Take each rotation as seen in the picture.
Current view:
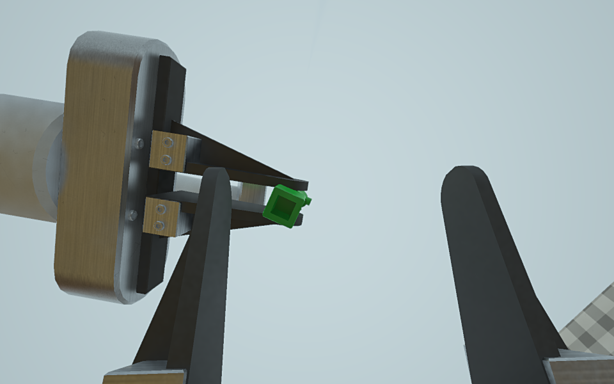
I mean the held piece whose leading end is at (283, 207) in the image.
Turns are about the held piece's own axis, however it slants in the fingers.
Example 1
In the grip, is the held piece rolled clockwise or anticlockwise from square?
Clockwise
